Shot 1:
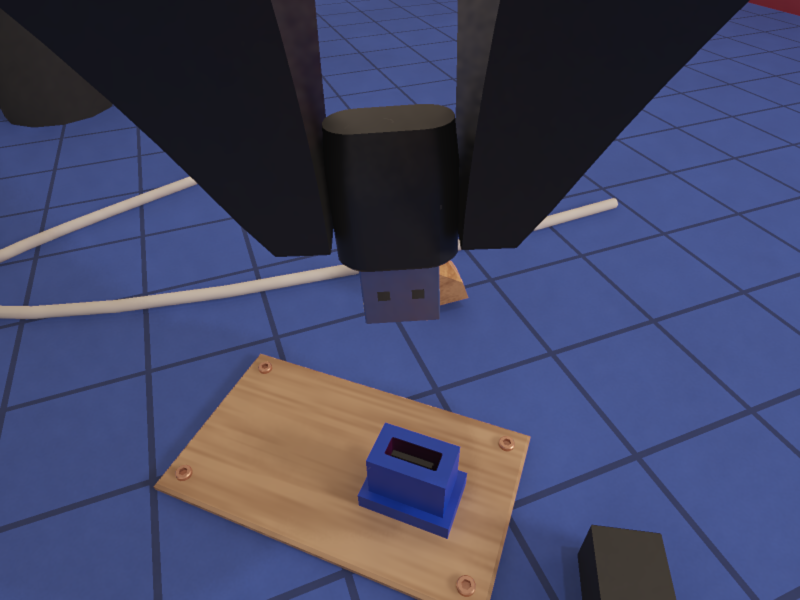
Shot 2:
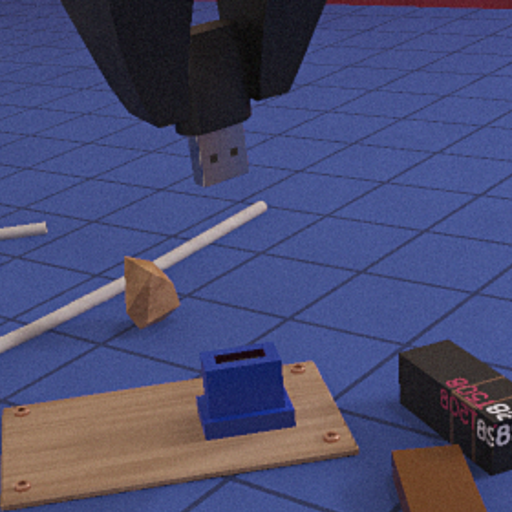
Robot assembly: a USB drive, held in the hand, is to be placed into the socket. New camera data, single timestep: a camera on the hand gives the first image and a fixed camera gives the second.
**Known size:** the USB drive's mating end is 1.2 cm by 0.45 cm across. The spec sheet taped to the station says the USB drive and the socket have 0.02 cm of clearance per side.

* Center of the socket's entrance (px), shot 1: x=413, y=453
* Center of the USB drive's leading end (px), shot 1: x=402, y=313
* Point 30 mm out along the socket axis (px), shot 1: x=414, y=363
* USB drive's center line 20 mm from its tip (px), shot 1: x=394, y=205
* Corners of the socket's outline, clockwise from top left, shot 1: x=392, y=436, x=443, y=453, x=436, y=471, x=383, y=453
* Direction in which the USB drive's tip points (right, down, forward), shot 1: [0.06, 0.77, 0.63]
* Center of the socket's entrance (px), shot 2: x=240, y=356
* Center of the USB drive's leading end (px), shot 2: x=222, y=178
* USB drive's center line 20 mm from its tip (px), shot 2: x=208, y=88
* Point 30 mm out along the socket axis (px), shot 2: x=229, y=239
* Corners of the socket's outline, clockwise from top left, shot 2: x=213, y=355, x=263, y=348, x=266, y=356, x=216, y=364
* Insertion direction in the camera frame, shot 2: [0.11, 0.86, 0.49]
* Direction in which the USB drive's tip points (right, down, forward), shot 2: [0.16, 0.86, 0.49]
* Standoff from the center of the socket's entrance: 45.7 mm
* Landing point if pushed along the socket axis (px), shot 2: x=239, y=363
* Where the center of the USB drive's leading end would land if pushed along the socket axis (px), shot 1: x=404, y=466
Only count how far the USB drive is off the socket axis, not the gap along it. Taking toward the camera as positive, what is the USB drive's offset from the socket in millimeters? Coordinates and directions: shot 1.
3.3 mm
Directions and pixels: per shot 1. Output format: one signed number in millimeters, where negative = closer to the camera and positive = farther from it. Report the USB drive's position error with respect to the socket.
-3.3
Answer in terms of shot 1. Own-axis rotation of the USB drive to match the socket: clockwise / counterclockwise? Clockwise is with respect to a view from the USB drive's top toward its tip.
Clockwise
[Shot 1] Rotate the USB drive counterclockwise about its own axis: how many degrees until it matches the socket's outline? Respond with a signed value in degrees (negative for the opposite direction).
-23
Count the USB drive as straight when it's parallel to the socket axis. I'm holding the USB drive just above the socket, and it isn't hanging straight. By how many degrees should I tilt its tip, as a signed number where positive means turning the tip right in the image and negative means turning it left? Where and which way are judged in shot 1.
-3°
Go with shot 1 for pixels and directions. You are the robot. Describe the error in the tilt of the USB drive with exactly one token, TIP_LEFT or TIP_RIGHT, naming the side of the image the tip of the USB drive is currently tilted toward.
TIP_RIGHT
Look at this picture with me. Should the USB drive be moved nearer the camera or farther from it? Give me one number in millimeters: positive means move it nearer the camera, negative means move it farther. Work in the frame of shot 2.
-3.8 mm
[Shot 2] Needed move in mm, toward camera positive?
-3.8 mm
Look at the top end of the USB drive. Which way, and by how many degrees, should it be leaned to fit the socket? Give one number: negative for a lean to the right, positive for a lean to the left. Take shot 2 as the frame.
-3°
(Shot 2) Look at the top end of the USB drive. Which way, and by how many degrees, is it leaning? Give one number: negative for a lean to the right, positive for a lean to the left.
+3°
